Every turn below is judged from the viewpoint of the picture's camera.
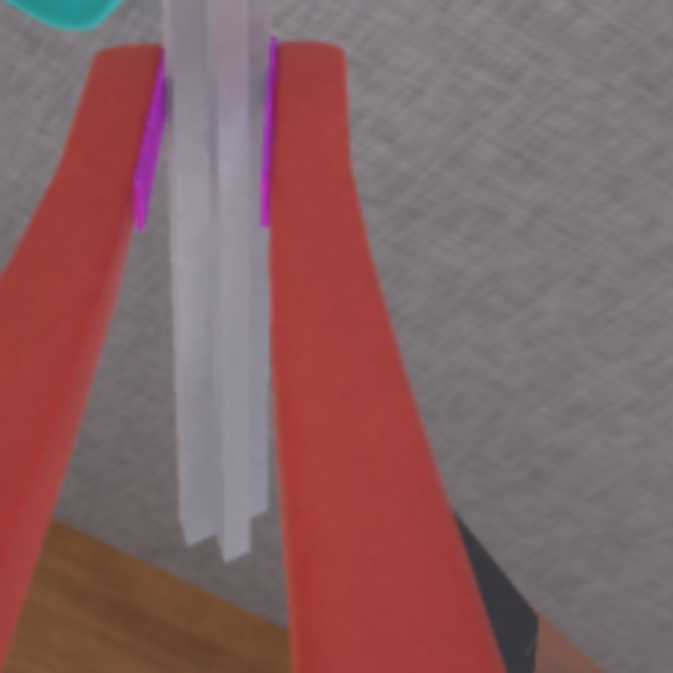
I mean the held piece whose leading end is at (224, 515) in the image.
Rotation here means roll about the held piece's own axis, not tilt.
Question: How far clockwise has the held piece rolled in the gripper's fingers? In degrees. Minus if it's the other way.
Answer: -22
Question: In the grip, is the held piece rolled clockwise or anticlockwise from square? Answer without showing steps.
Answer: anticlockwise
